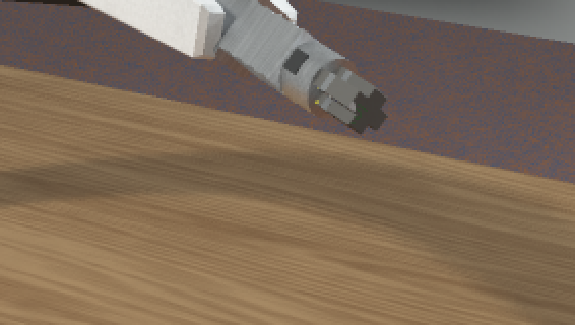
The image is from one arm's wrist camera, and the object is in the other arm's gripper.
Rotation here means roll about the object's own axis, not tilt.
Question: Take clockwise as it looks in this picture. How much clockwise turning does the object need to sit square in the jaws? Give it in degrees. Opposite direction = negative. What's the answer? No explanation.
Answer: -32
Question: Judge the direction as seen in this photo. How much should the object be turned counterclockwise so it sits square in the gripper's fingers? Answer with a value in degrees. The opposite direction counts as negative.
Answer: 32
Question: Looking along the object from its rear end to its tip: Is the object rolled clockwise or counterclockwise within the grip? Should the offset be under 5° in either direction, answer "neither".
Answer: Counterclockwise
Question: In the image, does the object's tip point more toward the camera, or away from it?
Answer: Toward
